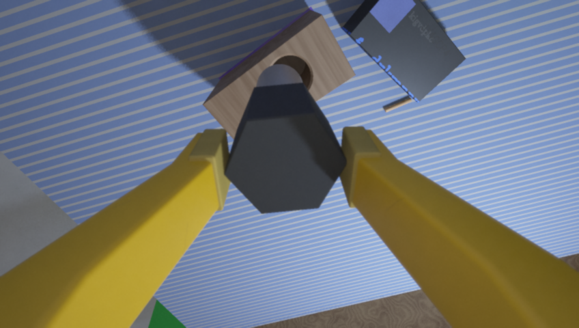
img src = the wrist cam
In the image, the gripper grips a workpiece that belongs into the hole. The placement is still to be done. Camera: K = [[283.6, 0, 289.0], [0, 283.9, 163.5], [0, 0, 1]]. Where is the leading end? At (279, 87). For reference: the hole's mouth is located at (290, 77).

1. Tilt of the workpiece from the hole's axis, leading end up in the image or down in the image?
down

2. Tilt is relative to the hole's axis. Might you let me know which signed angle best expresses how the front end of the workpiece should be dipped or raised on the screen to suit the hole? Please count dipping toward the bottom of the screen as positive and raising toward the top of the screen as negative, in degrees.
-2°

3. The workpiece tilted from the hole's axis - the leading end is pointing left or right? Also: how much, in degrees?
1° left

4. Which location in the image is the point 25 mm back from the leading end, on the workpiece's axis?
(280, 98)

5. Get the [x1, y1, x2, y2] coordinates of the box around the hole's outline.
[269, 55, 311, 98]

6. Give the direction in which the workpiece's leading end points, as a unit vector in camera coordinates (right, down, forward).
[-0.05, -0.48, 0.88]

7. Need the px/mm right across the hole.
1.3

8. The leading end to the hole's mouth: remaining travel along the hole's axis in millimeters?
Unclear from nearly end-on: probably 20 to 43 mm. A side view would settle it.

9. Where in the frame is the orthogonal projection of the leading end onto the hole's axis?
(291, 87)

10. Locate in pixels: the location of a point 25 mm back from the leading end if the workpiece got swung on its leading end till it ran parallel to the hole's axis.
(279, 99)

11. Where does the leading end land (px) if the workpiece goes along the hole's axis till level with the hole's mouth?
(279, 78)
